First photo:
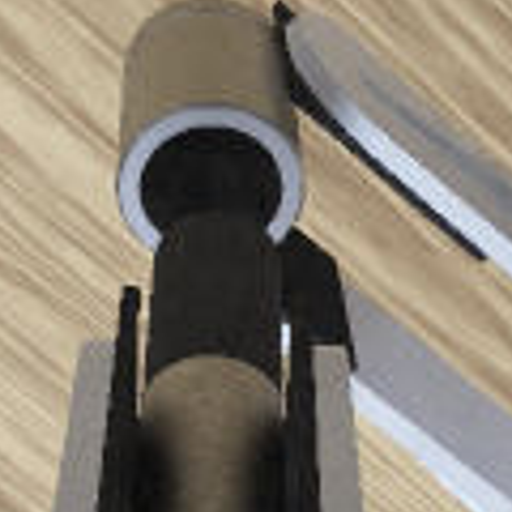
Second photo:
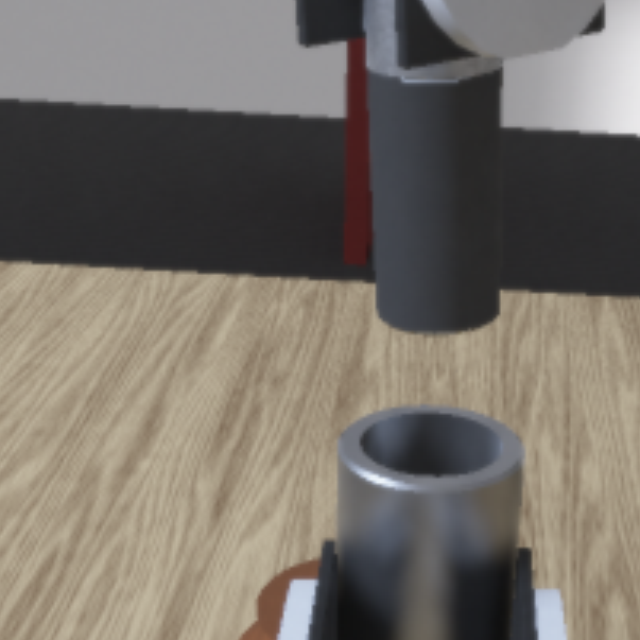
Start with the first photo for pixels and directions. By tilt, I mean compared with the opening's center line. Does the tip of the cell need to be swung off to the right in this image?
No.

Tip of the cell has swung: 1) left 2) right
2

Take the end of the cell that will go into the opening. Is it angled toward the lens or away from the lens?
Toward the lens

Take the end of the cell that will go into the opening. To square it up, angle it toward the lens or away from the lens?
Away from the lens
